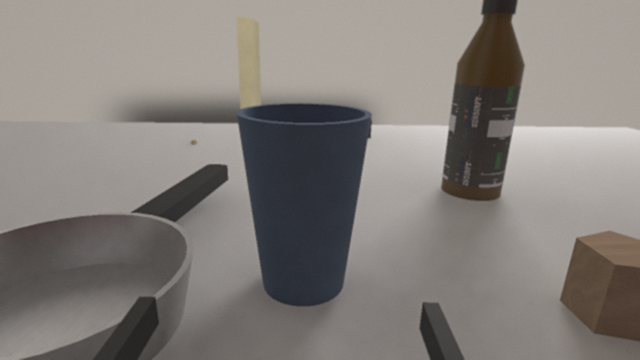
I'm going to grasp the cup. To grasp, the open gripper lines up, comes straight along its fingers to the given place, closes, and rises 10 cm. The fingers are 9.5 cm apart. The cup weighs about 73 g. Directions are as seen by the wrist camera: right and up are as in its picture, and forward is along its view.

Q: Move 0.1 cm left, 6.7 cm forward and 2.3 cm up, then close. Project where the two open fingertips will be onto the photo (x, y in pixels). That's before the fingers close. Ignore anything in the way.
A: (208, 223) and (384, 227)

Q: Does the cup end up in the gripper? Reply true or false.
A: false

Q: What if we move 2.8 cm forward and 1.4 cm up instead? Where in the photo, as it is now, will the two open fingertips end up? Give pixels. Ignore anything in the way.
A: (186, 254) and (403, 259)

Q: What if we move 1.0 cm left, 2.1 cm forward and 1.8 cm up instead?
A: (156, 248) and (382, 252)
